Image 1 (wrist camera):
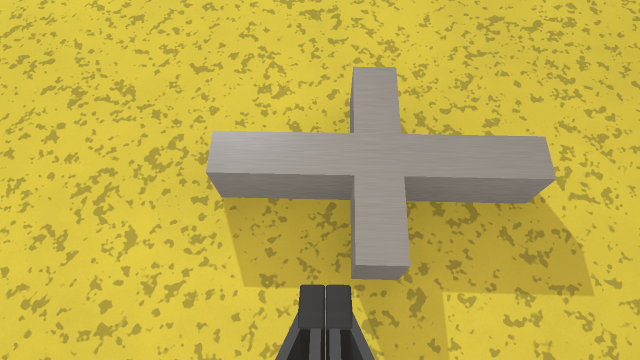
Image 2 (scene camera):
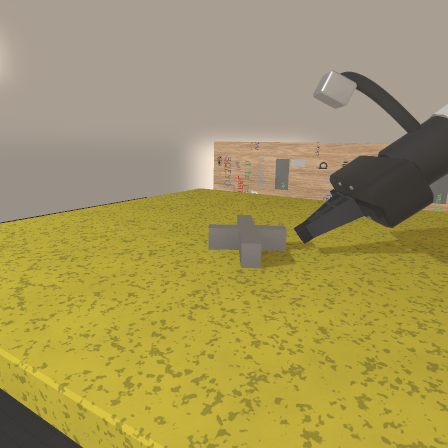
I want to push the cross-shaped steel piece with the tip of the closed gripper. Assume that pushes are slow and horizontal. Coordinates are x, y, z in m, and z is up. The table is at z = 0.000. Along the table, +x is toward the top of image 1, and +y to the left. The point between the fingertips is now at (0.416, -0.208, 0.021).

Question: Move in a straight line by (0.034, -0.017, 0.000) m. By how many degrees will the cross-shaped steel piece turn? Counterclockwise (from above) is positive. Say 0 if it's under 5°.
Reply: 9

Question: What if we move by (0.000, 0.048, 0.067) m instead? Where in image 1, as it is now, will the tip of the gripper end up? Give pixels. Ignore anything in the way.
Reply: (83, 255)

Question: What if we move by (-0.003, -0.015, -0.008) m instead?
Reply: (366, 311)
